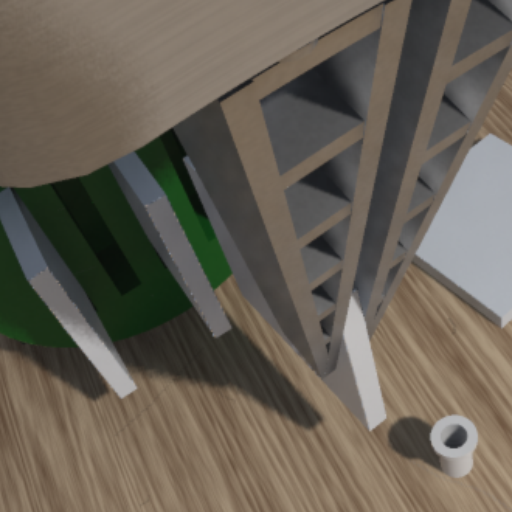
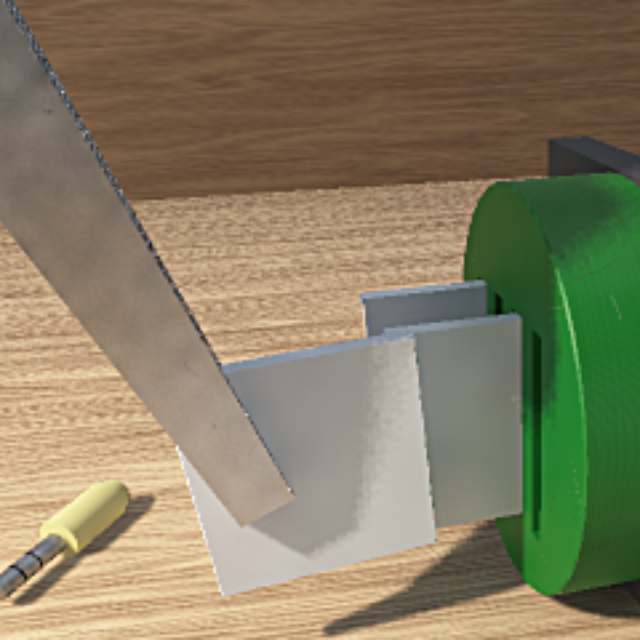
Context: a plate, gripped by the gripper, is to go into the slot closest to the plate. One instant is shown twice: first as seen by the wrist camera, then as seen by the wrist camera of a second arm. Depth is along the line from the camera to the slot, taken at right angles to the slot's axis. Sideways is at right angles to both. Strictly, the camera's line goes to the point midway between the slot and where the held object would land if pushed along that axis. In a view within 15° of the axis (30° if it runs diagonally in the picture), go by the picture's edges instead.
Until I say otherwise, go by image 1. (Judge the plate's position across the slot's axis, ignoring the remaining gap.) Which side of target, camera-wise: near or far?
Near.
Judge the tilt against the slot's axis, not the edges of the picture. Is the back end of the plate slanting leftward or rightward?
It slants rightward.
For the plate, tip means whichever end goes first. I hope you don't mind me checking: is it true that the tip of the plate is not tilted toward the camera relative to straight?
No
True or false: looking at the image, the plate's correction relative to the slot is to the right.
True
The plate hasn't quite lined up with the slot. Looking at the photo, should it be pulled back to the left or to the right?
It should be pulled back to the right.
